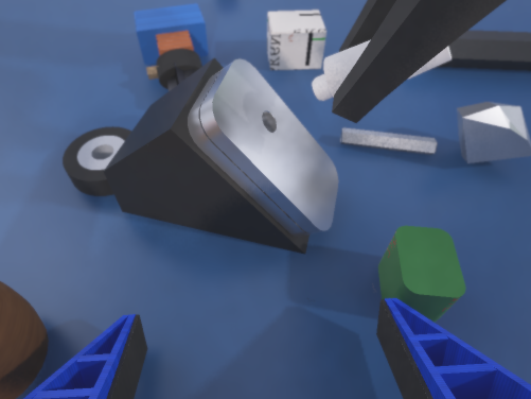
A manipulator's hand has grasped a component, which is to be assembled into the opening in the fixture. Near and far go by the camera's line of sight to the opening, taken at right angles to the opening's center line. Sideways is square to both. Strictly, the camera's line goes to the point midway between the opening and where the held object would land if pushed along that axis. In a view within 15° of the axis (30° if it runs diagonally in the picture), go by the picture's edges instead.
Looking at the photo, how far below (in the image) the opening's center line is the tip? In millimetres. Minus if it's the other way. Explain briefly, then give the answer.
Tip at (317, 90), opening at (269, 121)
Gap along the axis ≈ 18.9 mm
Pushed straight in, it lands at (265, 117)
Its miss has a component of 6.0 px toward the top of the picture
Scale that way ≈ 3.31 px/mm
Offset = 6.0 / 3.31 = 1.8 mm
Answer: -1.8
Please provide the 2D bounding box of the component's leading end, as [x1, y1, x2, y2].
[312, 80, 322, 100]
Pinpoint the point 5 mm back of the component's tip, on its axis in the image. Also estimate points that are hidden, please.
(334, 83)
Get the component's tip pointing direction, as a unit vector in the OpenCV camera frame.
[-0.80, 0.23, 0.55]
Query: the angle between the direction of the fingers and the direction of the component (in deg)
34
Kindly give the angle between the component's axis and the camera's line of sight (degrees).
70
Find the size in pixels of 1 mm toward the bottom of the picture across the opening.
3.3
